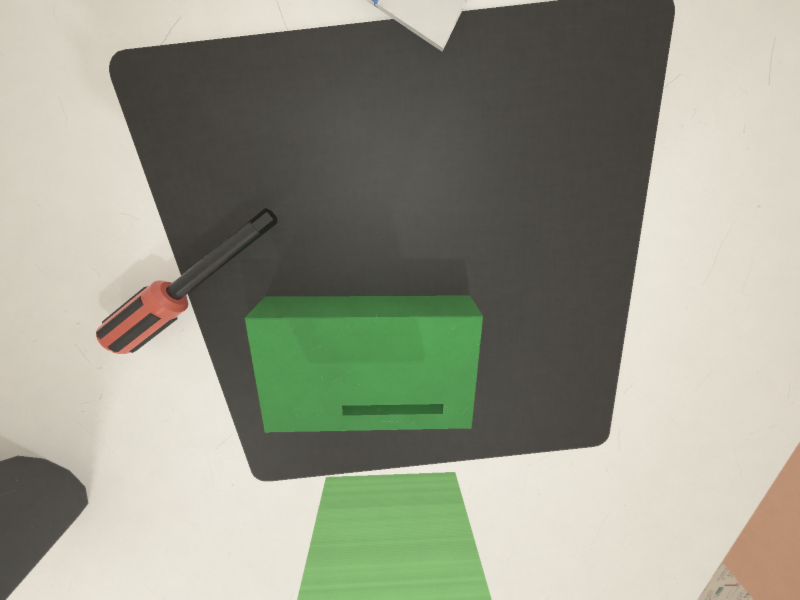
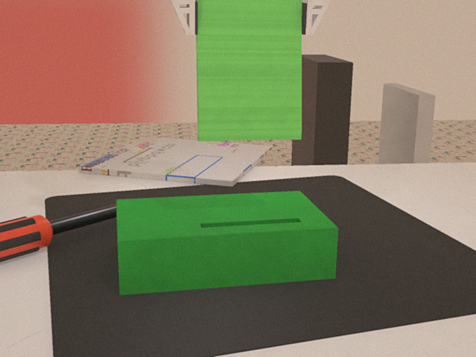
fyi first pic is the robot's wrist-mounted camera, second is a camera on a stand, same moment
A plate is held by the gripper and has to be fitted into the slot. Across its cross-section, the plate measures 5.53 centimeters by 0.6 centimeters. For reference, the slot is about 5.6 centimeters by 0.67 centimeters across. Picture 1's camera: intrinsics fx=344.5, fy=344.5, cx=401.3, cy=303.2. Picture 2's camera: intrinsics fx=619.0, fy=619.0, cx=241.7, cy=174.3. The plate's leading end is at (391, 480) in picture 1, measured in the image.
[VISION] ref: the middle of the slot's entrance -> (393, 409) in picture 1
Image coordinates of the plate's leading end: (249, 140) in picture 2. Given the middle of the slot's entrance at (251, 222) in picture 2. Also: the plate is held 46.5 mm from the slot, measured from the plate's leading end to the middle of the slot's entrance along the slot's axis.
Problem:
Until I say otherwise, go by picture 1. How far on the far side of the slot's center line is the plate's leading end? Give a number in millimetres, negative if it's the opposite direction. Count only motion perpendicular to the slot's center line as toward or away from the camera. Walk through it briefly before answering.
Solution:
Picture 1: leading end at (391, 480), slot at (393, 409)
Picture 2: leading end at (249, 140), slot at (251, 222)
Let g be the gap along the axis, d the offset away from picture 1's camera, and s the offset to the right in picture 1
s ≈ -1.3 mm
In picture 1 it looks 28.8 mm out along the axis: 0.63 g + 0.78 d = 28.8
In picture 2 it looks 43.9 mm out along the axis: 0.94 g - 0.32 d + 0.08 s = 43.9
Solving: g = 46.6 mm, d = -0.7 mm
So: -0.7

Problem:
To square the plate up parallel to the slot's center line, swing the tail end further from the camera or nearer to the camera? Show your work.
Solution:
If it were straight, the plate would be seen about 49° from end-on
It's seen about 40° from end-on
Its tail end leans 49 - 40 = 9° nearer to the camera, so its leading end points further from the camera
So: Further

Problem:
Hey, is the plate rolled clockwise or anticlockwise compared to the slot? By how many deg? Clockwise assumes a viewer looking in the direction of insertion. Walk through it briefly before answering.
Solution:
Across its leading end, its midline runs from (326, 482) to (454, 477)
Matched to the slot, that would run from (326, 482) to (454, 477)
So it's rolled about 0°
So: 0°
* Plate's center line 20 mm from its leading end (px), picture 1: (392, 518)
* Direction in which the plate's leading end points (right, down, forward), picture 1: [-0.05, -0.22, 0.97]
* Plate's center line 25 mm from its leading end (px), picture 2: (249, 92)
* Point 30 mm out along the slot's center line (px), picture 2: (252, 170)
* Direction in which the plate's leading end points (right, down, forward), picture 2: [0.01, 0.99, 0.11]
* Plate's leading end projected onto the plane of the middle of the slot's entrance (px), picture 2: (248, 222)
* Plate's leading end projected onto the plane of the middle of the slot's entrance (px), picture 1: (390, 409)

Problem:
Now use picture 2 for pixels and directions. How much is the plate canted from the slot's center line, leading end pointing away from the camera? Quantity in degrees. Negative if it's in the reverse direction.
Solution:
-9
